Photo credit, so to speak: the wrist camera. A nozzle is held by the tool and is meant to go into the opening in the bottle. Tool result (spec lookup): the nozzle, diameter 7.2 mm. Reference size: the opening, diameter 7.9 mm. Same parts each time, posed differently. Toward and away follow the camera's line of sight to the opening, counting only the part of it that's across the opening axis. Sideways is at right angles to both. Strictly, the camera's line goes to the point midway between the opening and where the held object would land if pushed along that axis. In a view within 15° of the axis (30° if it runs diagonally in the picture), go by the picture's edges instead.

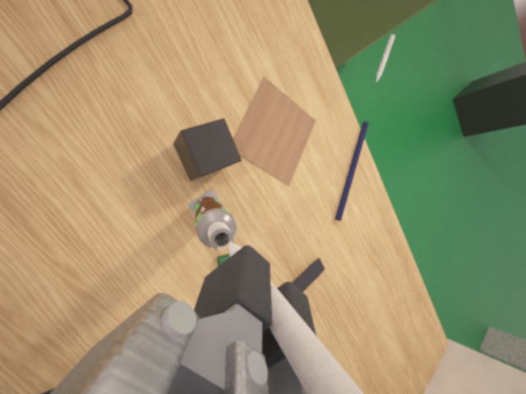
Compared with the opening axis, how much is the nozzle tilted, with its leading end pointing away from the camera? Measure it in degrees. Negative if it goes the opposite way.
-2
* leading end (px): [230, 244]
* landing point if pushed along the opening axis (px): [228, 240]

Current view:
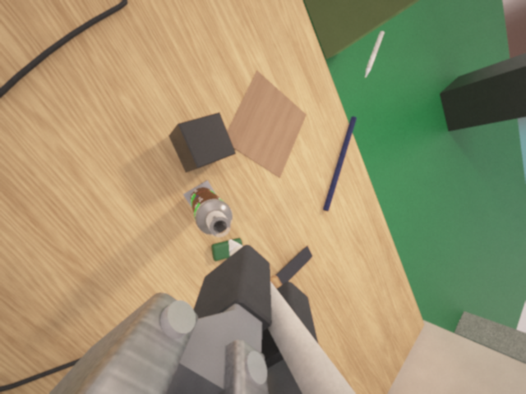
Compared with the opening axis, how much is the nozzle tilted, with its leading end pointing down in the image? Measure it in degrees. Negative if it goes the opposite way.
0
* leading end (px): [230, 240]
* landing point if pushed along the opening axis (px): [223, 229]

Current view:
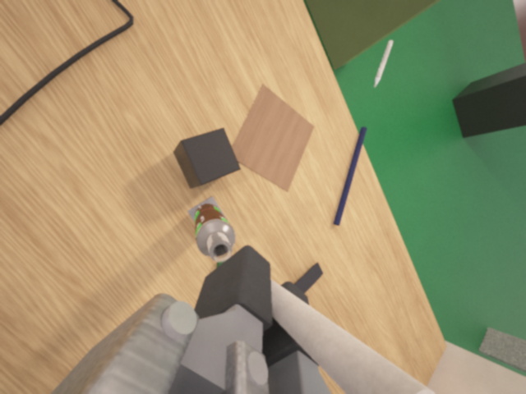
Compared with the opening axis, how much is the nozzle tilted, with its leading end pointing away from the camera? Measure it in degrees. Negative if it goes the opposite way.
6
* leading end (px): [227, 258]
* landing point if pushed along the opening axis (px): [225, 251]

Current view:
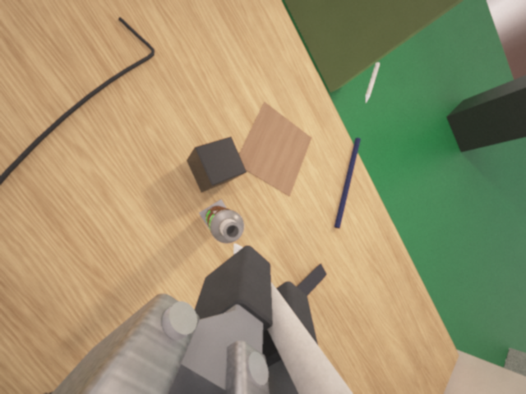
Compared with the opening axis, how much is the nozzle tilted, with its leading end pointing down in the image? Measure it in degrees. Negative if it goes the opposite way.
-6
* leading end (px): [235, 245]
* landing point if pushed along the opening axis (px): [227, 235]

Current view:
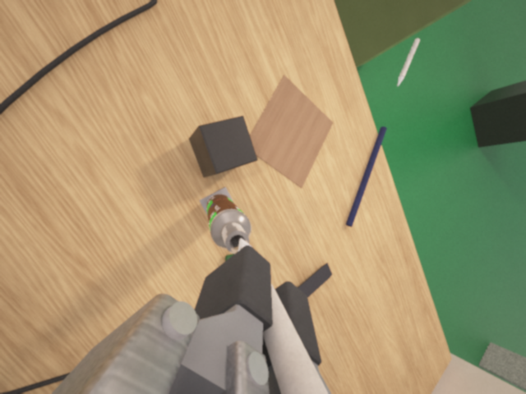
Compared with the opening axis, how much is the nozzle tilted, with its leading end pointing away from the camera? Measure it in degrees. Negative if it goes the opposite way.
-1
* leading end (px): [240, 239]
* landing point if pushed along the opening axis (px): [240, 239]

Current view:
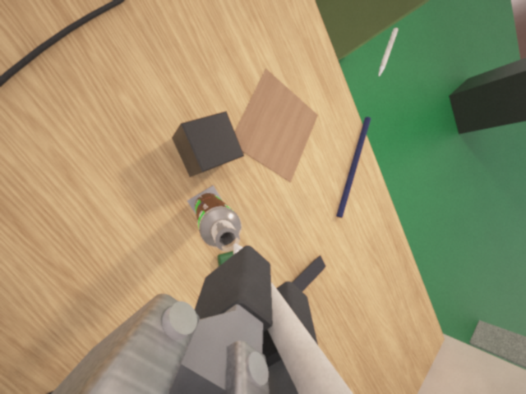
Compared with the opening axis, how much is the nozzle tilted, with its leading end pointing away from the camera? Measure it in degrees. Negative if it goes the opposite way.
2
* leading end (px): [235, 245]
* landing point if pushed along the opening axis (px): [235, 244]

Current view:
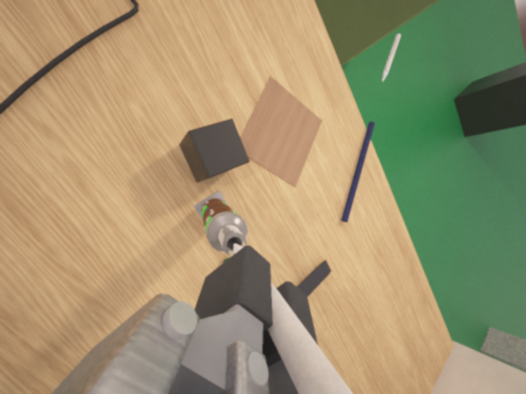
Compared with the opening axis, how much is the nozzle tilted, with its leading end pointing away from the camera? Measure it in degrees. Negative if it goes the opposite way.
0
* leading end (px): [235, 245]
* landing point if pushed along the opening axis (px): [234, 244]

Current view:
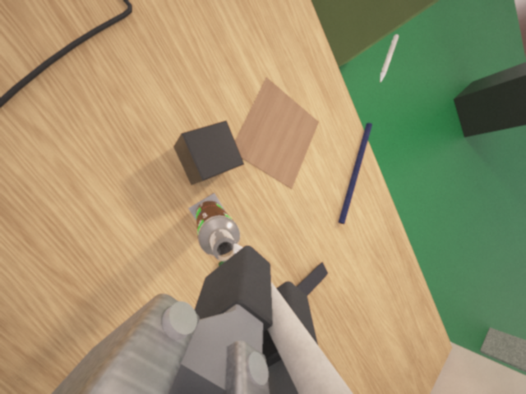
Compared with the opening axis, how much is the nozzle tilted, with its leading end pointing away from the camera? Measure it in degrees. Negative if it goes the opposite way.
0
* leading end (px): [235, 245]
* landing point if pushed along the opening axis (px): [234, 244]
